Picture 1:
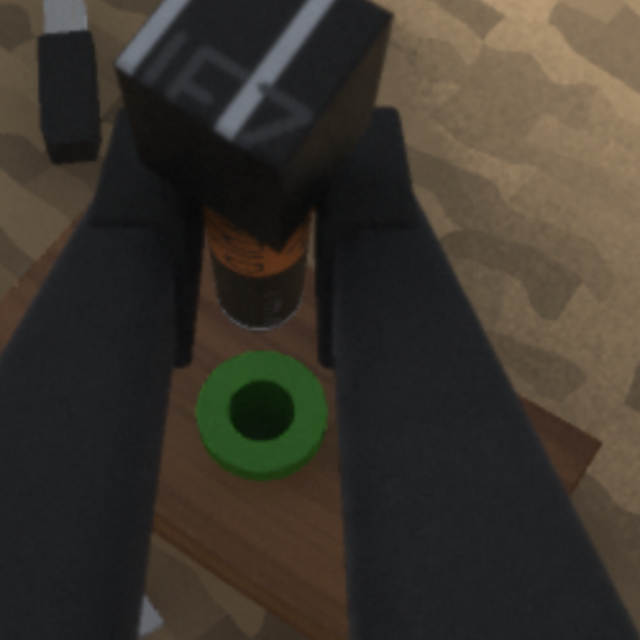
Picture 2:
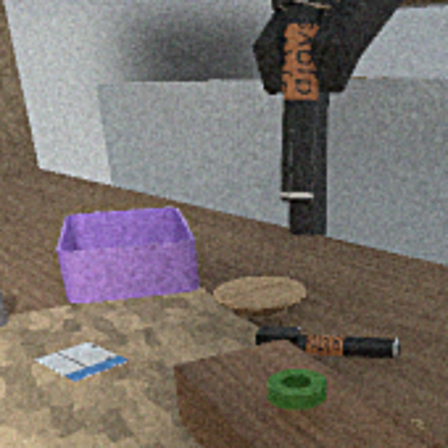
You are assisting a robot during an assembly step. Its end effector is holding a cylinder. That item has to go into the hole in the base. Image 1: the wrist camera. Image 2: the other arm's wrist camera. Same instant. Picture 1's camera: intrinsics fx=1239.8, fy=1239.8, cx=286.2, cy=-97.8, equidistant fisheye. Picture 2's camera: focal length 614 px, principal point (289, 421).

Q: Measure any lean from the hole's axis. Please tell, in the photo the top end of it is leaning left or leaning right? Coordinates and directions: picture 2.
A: right
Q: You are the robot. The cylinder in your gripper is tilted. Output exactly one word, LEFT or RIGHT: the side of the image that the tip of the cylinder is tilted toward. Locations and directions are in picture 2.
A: LEFT
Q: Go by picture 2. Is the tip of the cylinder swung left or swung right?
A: It's swung left.
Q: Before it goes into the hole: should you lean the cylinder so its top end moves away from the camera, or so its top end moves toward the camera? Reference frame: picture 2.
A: toward
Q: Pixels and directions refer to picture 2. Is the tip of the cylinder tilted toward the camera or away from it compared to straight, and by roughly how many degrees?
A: Toward the camera, 10°
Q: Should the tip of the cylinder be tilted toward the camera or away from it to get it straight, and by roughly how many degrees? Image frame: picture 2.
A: Away from the camera, 10°
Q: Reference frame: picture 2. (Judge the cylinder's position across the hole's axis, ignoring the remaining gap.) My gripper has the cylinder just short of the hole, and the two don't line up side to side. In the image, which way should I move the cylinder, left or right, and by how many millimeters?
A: Left, 1.5 mm
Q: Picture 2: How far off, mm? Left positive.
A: -1.5 mm
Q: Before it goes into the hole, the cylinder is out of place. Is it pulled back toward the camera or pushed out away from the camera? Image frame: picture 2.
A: Pushed out
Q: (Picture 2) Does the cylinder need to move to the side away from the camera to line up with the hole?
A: No
